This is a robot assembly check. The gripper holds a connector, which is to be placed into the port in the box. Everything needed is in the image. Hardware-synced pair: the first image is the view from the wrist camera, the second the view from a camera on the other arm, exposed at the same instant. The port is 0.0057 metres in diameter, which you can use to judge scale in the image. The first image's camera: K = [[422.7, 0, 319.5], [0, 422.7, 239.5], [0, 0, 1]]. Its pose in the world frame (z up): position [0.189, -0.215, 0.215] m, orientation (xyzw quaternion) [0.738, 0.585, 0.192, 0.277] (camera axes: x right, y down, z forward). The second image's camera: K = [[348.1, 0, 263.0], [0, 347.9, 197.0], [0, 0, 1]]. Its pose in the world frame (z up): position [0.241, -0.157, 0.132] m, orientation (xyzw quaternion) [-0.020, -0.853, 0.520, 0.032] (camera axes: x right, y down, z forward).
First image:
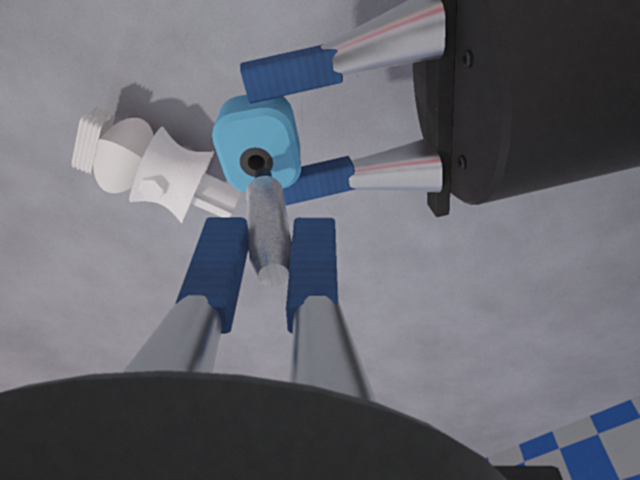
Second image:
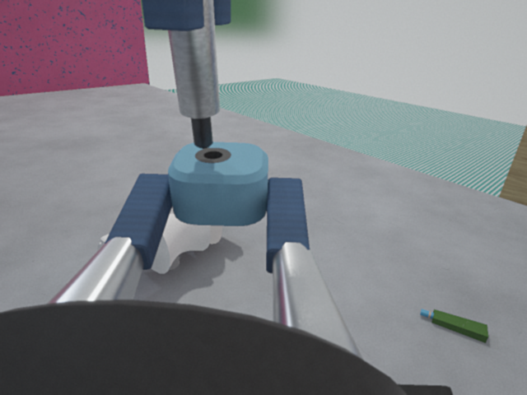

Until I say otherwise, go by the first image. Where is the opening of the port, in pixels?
(256, 162)

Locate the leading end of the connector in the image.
(263, 173)

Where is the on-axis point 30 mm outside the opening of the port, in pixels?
(248, 217)

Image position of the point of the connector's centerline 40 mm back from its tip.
(271, 254)

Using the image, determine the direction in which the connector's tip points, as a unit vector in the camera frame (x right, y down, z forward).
[-0.15, -0.61, 0.77]

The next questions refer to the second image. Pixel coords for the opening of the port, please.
(213, 155)

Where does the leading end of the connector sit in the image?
(203, 145)

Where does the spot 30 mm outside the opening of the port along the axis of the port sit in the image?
(207, 47)

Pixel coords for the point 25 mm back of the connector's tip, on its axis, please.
(194, 55)

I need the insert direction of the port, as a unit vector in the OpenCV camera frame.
[-0.03, 0.84, 0.53]

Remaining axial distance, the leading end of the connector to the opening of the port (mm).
4 mm

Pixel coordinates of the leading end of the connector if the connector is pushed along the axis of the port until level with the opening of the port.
(204, 157)

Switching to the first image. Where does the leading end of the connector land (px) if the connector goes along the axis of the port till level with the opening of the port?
(263, 167)

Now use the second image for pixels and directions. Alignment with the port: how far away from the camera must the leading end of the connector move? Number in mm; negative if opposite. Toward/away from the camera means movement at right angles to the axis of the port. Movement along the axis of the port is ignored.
1

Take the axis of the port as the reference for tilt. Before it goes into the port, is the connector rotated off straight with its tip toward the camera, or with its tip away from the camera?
It's rotated with its tip away from the camera.

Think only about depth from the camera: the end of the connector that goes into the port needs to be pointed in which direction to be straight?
Toward the camera

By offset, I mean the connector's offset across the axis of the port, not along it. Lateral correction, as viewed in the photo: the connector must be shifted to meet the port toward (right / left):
Right
